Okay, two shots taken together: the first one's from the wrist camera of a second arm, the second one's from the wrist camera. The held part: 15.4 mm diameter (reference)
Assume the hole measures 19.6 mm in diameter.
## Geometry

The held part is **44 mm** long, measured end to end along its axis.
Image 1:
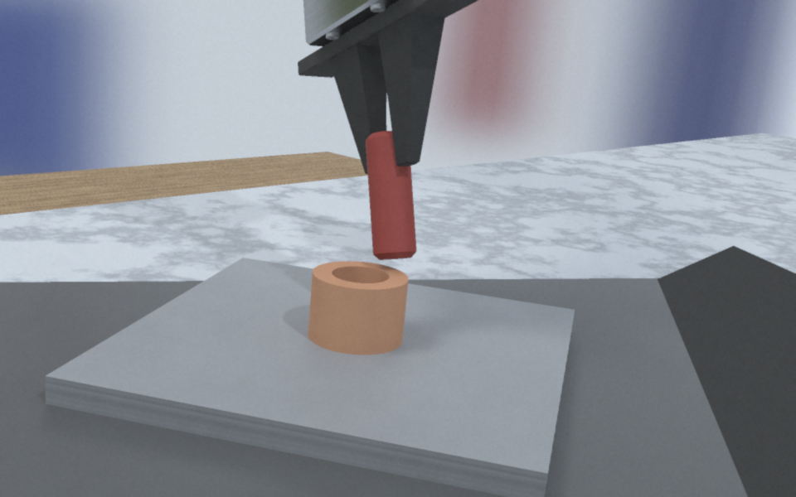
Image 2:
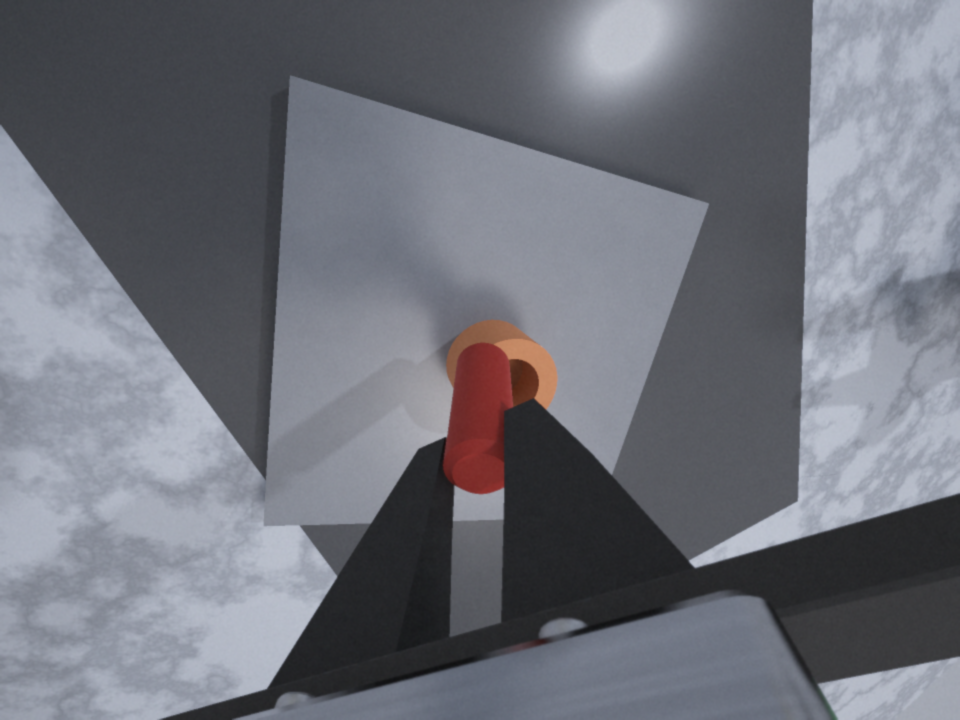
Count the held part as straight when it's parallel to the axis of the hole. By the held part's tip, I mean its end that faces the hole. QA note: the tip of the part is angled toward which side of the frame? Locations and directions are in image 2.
Right
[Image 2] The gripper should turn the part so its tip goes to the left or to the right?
So the tip goes to the left.
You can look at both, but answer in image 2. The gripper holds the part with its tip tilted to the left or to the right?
The tip is tilted to the right.
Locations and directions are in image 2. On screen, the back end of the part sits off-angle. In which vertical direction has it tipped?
Down
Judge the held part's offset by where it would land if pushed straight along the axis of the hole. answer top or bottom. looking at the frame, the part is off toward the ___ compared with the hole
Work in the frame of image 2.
top
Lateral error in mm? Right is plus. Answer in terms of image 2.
-10.4 mm
